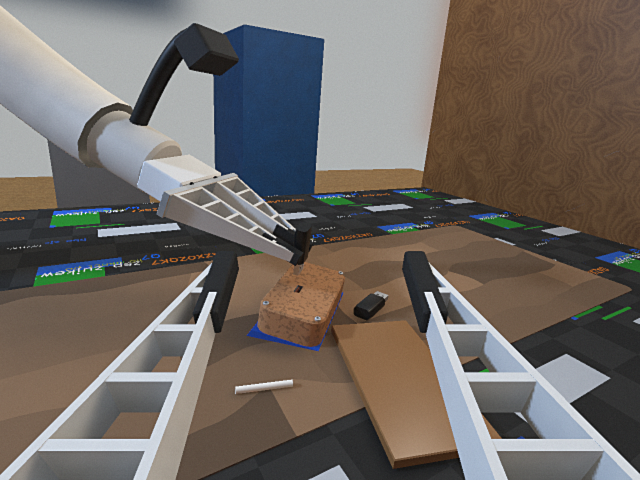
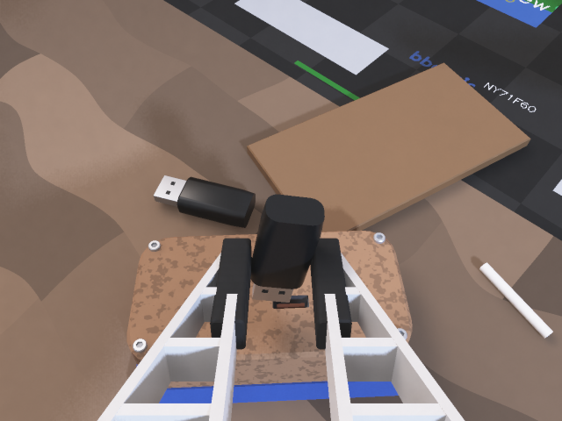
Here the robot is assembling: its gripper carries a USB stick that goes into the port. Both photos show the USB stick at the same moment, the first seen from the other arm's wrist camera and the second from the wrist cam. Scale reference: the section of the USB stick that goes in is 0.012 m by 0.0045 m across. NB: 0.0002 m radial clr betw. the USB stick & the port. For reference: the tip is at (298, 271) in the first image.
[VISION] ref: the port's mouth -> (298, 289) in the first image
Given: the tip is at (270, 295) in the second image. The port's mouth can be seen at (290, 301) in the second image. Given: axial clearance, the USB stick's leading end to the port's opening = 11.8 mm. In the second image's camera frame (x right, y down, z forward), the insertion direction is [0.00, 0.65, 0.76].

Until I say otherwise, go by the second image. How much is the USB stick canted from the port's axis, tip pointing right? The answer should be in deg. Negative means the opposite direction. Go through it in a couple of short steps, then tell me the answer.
Tip at (270, 295)
30 mm back along its center line: (287, 238)
If it were straight, that would be at (269, 238)
The difference has a component of 17.8 px right
At about 3.6 px/mm, that's 17.8 / 3.6 = 4.9 mm
Its rear end leans asin(4.9 / 30) = 9° that way, so its tip points left
=> -9
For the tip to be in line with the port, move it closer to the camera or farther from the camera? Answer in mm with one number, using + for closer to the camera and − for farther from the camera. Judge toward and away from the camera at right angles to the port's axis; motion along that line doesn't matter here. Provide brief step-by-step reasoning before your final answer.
The second image: tip at (270, 295), port at (290, 301)
The first image: tip at (298, 271), port at (298, 289)
Let g be the gap along the axis, d the offset away from the second image's camera, and s the offset to the right in the second image
s ≈ -6.6 mm
In the second image it looks 1.9 mm out along the axis: 0.51 g + 0.86 d + 0.03 s = 1.9
In the first image it looks 14.0 mm out along the axis: 0.88 g - 0.13 d - 0.46 s = 14.0
Solving: g = 11.8 mm, d = -4.6 mm
=> -4.6
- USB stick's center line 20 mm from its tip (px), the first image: (300, 251)
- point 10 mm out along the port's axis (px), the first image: (300, 278)
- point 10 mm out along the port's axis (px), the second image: (291, 286)
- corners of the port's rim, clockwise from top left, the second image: (272, 296), (308, 294), (309, 307), (272, 308)
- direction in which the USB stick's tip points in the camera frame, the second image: [-0.16, 0.65, 0.74]
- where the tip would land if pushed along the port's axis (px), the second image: (271, 313)
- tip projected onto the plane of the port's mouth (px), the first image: (296, 284)
